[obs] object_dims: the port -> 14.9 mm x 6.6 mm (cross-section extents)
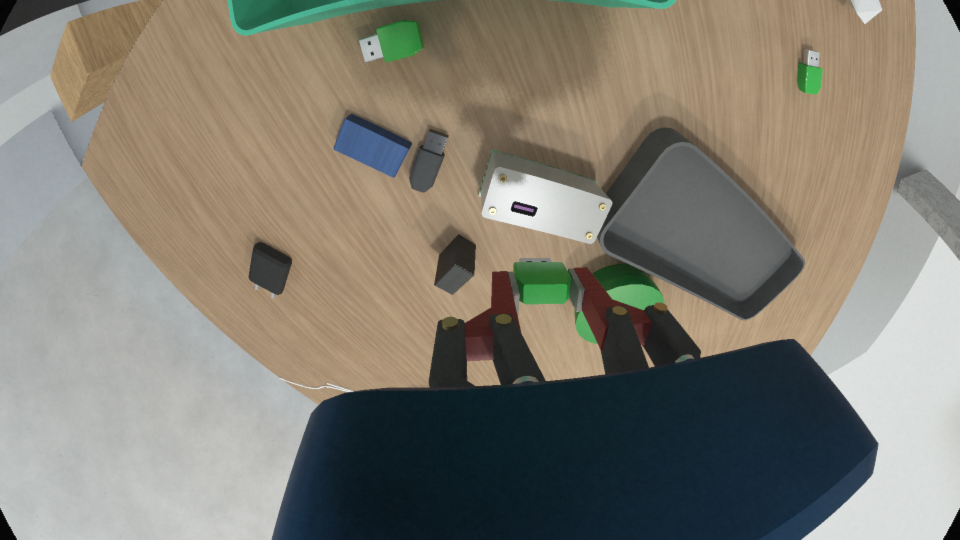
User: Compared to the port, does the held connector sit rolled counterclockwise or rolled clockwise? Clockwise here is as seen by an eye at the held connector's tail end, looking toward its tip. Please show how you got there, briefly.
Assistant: Across its tip, its midline runs from (518, 264) to (550, 263)
Matched to the port, that would run from (519, 259) to (549, 268)
So it's rolled about 16° counterclockwise
Answer: counterclockwise

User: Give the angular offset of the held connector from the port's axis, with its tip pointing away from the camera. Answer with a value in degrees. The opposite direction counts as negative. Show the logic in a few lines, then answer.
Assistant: If it were straight, the held connector would be seen about 36° from end-on
It's seen about 20° from end-on
Its tail end leans 36 - 20 = 16° toward the camera, so its tip points away from the camera
Answer: +16

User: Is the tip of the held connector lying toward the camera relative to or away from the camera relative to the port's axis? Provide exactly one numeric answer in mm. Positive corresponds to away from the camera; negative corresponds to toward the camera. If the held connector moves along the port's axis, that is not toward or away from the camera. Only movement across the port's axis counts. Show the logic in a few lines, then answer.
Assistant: Tip at (534, 264), port at (524, 209)
Gap along the axis ≈ 48.0 mm
Pushed straight in, it lands at (521, 215)
Its miss has a component of 5.8 px away from the camera
Scale that way ≈ 1.6 px/mm
Offset = 5.8 / 1.6 = 3.6 mm
Answer: +3.6
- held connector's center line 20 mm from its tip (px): (540, 281)
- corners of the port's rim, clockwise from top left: (513, 200), (538, 207), (534, 217), (509, 211)
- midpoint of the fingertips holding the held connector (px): (540, 280)
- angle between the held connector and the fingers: 10°
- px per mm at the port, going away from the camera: 1.6
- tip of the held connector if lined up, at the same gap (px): (538, 255)
